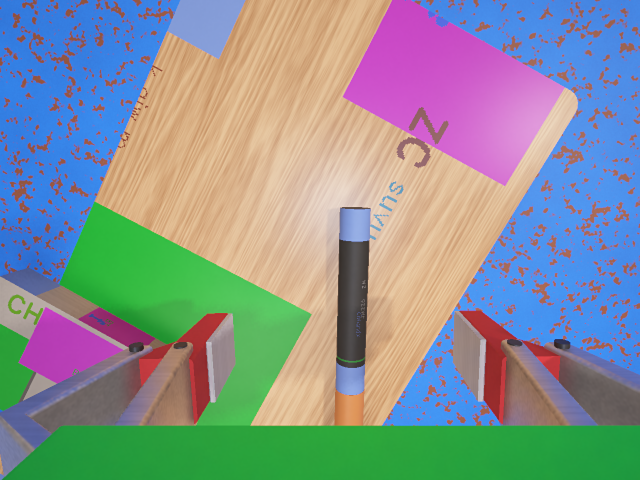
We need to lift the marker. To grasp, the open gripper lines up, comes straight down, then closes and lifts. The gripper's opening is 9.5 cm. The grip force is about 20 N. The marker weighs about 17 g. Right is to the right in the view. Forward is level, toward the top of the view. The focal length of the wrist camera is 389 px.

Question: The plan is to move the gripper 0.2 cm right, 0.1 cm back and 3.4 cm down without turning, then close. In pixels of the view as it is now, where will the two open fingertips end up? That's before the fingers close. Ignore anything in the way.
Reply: [255, 314] and [437, 312]

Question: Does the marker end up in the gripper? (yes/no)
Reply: no
